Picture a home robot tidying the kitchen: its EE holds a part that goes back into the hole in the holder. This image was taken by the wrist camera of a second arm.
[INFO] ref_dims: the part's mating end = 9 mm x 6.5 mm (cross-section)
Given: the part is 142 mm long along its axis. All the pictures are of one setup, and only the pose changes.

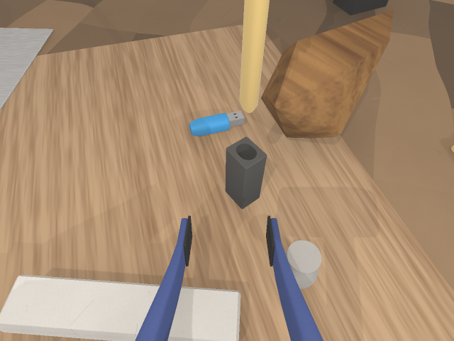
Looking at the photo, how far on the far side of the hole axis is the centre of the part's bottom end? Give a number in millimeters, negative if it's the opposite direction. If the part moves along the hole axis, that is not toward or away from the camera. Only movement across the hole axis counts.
1.3

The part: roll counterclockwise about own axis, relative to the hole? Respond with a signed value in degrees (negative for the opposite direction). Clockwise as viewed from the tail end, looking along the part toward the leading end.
0.3

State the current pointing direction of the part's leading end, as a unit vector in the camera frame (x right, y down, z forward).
[-0.01, 0.60, 0.80]

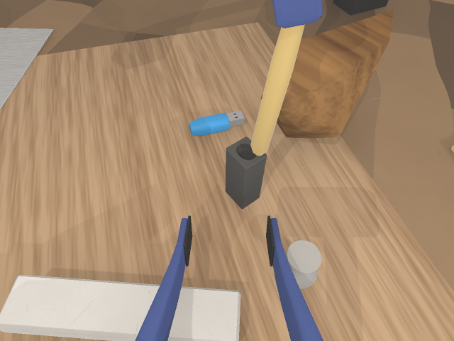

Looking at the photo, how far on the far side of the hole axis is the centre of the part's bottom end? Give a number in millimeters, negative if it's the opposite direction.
-2.2

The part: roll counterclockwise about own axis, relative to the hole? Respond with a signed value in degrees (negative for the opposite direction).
15.8

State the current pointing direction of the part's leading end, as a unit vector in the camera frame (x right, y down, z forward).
[-0.11, 0.59, 0.80]

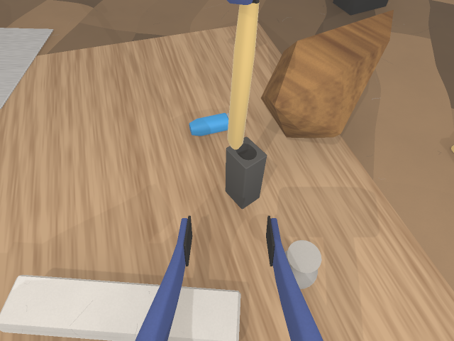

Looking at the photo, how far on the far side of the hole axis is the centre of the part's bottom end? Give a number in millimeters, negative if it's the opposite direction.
-0.9

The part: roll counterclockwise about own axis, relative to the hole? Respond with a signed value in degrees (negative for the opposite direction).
-2.2

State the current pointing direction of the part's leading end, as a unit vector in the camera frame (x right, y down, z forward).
[-0.06, 0.65, 0.76]

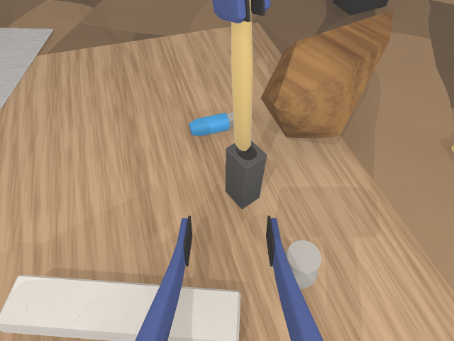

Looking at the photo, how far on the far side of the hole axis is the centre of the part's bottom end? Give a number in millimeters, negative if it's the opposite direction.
2.2

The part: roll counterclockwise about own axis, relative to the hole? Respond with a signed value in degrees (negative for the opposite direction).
16.0

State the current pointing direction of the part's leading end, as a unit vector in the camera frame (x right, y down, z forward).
[0.04, 0.60, 0.80]

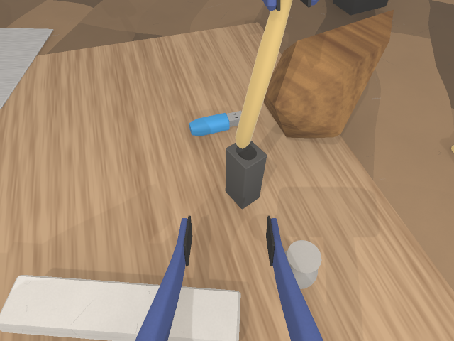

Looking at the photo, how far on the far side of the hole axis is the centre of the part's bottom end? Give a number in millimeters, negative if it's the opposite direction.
3.5

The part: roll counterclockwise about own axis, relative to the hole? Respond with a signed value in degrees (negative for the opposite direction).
-2.5

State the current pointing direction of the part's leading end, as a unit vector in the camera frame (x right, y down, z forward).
[-0.19, 0.68, 0.70]

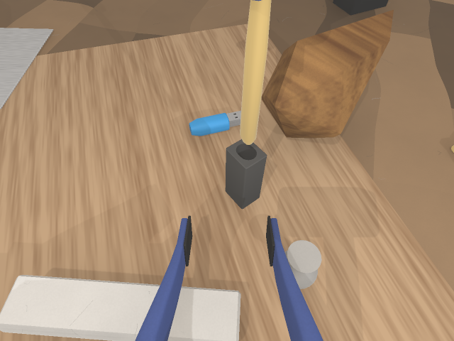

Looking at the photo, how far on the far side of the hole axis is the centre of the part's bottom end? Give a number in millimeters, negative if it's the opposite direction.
0.0

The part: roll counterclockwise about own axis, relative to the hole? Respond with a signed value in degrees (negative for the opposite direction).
0.0

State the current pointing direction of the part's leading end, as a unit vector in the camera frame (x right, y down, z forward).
[-0.02, 0.60, 0.80]
